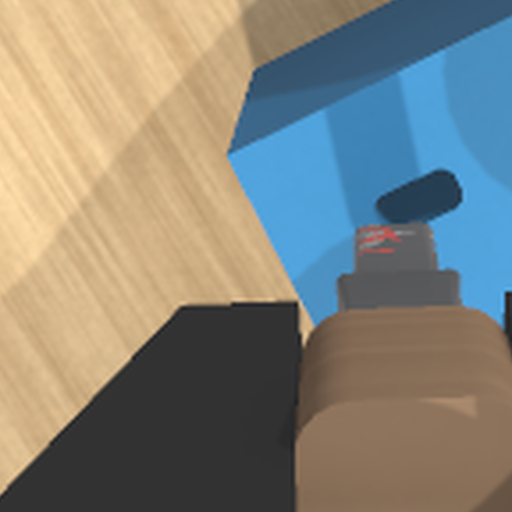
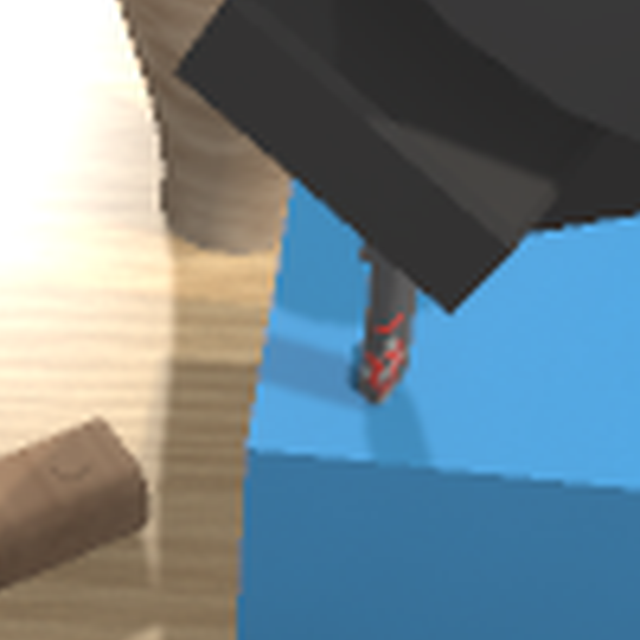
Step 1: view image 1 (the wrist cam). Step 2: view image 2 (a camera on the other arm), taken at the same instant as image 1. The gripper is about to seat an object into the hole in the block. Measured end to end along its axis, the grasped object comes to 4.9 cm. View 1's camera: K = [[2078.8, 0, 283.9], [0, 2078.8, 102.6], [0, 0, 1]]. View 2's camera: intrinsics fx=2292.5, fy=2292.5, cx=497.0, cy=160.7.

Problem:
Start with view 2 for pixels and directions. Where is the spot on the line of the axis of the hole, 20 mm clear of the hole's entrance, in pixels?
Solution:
(388, 175)
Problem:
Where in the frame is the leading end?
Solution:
(382, 387)
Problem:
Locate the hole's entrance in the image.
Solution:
(369, 367)
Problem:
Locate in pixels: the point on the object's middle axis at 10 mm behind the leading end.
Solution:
(392, 295)
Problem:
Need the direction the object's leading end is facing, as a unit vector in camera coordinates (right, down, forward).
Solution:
[-0.11, 0.77, 0.63]
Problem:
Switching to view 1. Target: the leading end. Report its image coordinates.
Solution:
(393, 236)
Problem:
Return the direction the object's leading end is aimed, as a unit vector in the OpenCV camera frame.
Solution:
[0.03, -0.16, 0.99]
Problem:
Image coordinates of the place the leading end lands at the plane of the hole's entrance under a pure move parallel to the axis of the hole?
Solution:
(393, 235)
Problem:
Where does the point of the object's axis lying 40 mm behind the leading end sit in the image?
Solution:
(410, 425)
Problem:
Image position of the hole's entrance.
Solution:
(418, 202)
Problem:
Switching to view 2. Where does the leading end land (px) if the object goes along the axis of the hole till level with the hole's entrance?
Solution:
(382, 391)
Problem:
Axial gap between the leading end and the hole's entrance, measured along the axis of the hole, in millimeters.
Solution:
0.4 mm
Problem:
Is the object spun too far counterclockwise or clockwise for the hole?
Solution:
Clockwise
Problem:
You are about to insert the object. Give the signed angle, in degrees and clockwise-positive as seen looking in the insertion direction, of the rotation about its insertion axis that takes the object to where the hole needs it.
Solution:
-24°
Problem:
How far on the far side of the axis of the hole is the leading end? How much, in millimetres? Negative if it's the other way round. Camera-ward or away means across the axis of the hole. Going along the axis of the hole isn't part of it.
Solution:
-2.5
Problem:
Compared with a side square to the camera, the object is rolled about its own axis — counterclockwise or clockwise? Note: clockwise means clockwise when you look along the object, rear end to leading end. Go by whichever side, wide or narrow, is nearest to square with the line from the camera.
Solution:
clockwise
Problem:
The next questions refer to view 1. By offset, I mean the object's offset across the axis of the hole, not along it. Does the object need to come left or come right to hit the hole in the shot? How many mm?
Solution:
Right, 1.7 mm
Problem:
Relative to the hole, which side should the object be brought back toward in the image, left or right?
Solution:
Right
